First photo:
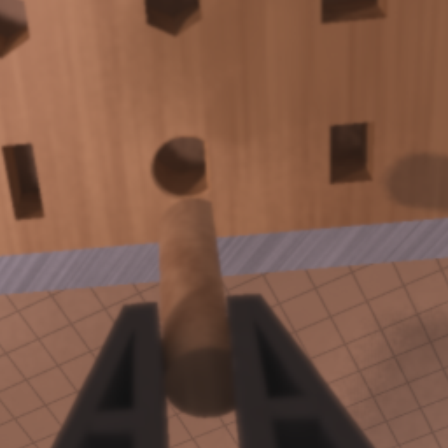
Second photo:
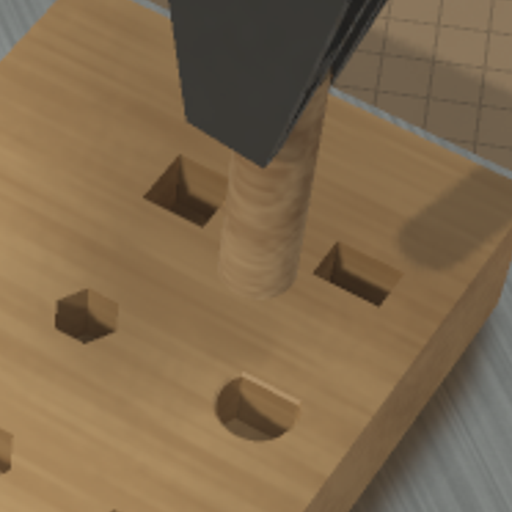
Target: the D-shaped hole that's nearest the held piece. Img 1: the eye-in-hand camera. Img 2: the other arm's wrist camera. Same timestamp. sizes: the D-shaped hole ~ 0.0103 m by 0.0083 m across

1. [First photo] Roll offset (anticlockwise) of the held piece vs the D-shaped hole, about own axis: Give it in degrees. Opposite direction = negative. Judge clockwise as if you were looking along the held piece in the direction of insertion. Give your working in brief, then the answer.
Across its tip, its midline runs from [165, 231] to [220, 227]
Matched to the D-shaped hole, that would run from [165, 231] to [220, 227]
So it's rolled about 0°
Answer: 0
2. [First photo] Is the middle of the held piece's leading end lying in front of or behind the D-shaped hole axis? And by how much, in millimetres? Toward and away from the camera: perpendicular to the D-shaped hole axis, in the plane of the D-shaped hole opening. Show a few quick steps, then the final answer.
The first photo: tip at [193, 229], D-shaped hole at [186, 168]
The second photo: tip at [257, 268], D-shaped hole at [257, 405]
Let g be the gap along the axis, d the offset away from the first photo's camera, and s the offset to the right in the first photo
s ≈ 0.1 mm
In the first photo it looks 8.1 mm out along the axis: 0.44 g + 0.9 d = 8.1
In the second photo it looks 15.5 mm out along the axis: 0.61 g - 0.31 d + 0.73 s = 15.5
Solving: g = 23.9 mm, d = -2.7 mm
Answer: 2.7 mm in front
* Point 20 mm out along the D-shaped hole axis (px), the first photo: [192, 232]
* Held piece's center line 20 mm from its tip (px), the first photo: [201, 316]
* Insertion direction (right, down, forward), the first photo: [0.00, -0.51, 0.86]
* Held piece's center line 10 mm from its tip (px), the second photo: [266, 208]
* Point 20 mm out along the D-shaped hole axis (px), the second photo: [274, 301]
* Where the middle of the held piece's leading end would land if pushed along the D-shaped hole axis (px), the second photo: [238, 394]
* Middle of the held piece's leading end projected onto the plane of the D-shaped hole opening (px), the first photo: [185, 151]
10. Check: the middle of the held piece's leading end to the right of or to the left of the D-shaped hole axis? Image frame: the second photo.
Left
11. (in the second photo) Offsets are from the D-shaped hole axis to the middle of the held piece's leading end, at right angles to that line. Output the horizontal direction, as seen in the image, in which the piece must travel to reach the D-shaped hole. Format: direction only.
right
